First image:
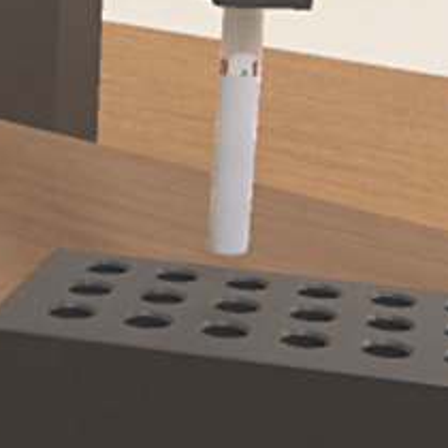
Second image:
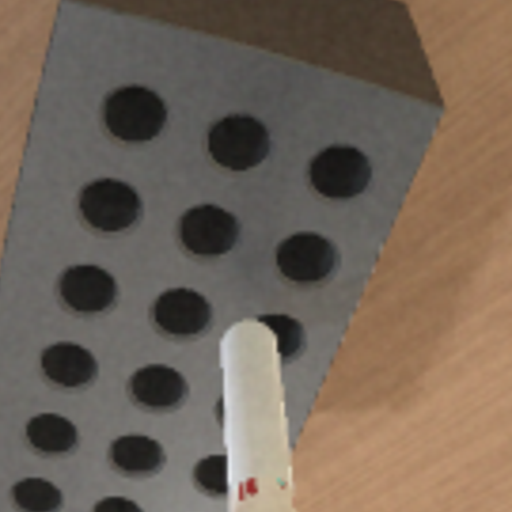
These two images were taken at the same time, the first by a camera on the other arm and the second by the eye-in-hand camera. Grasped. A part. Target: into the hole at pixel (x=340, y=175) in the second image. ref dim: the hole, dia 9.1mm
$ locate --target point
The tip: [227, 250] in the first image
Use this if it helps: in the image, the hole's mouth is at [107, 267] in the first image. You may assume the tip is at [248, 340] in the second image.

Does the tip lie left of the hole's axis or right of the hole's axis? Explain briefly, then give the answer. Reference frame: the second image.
Tip at [248, 340], hole at [340, 175]
Gap along the axis ≈ 8.3 mm
Pushed straight in, it lands at [249, 311]
Its miss has a component of 95.3 px left
Scale that way ≈ 6.55 px/mm
Offset = 95.3 / 6.55 = 14.5 mm
=> Left

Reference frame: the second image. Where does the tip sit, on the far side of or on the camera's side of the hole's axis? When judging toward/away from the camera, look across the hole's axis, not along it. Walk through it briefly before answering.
The second image: tip at [248, 340], hole at [340, 175]
The first image: tip at [227, 250], hole at [107, 267]
Let g be the gap along the axis, d the offset away from the second image's camera, and s the offset to the right in the second image
s ≈ -14.5 mm
In the second image it looks 23.5 mm out along the axis: 0.43 g + 0.9 d + 0.09 s = 23.5
In the first image it looks 4.6 mm out along the axis: 0.96 g + 0.04 d + 0.29 s = 4.6
Solving: g = 8.2 mm, d = 23.6 mm
=> Far side

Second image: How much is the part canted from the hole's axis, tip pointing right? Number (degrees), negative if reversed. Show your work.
Tip at [248, 340]
30 mm back along its center line: [259, 468]
If it were straight, that would be at [244, 469]
The difference has a component of 14.5 px right
At about 7.57 px/mm, that's 14.5 / 7.57 = 1.9 mm
Its rear end leans asin(1.9 / 30) = 4° that way, so its tip points left
=> -4
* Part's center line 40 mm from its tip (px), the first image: [240, 56]
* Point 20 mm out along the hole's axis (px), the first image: [111, 178]
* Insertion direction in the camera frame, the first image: [-0.04, 0.92, 0.40]
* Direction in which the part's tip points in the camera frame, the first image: [-0.04, 0.94, 0.34]
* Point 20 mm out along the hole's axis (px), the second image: [348, 240]
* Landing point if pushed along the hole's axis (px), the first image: [224, 288]
